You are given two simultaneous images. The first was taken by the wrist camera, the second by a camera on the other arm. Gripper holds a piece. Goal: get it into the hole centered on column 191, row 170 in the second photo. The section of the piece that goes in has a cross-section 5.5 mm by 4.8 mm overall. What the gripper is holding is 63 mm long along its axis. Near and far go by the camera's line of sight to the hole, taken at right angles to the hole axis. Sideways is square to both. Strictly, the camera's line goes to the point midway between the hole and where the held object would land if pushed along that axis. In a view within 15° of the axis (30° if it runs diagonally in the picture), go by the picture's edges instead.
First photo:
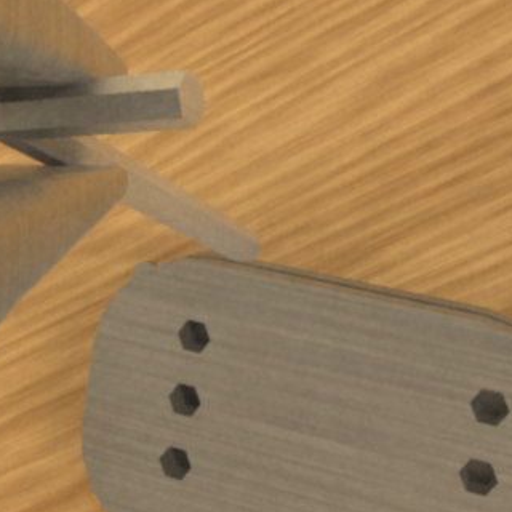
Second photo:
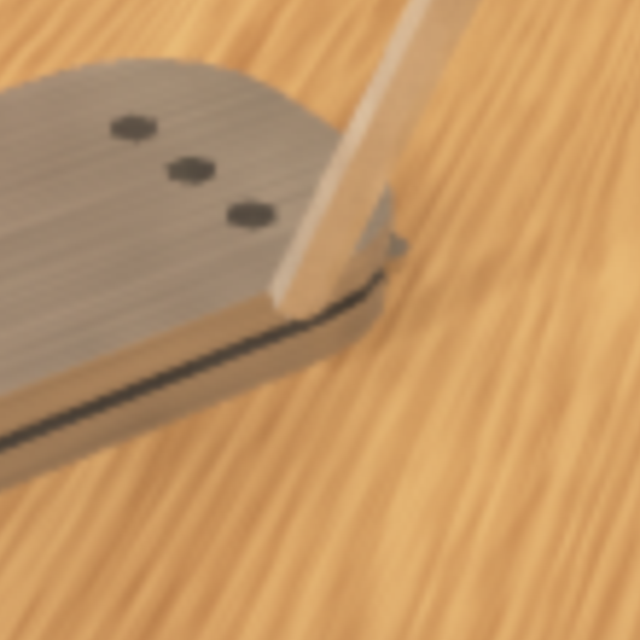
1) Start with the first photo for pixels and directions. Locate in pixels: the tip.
[246, 247]
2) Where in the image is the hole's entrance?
[184, 400]
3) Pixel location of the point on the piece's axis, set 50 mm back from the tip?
[64, 146]
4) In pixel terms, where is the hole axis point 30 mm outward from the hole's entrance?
[94, 466]
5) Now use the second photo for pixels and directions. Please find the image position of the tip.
[294, 302]
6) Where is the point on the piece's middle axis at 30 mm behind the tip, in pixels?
[408, 73]
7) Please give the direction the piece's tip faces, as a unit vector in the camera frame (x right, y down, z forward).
[-0.28, 0.70, 0.66]
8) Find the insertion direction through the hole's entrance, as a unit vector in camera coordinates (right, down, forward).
[0.02, 0.84, 0.54]
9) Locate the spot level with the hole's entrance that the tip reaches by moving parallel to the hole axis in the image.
[293, 310]
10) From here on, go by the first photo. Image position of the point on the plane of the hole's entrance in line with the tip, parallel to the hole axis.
[248, 246]
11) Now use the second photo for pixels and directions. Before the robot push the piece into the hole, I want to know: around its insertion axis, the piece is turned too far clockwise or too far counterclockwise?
Too far counterclockwise
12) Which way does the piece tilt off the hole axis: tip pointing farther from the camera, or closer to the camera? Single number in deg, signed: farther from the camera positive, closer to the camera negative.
10
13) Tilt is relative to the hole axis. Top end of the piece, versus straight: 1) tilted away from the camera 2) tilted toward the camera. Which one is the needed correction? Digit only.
1
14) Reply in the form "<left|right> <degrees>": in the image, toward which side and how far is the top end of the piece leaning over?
right 18
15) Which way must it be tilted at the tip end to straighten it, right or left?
right
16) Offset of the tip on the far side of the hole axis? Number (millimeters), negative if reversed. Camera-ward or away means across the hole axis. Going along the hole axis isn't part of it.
-25.8
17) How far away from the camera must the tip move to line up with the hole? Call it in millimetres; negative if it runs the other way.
25.8
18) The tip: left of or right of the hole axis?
Right
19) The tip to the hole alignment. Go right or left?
Left
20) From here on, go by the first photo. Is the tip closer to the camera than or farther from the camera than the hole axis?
Closer
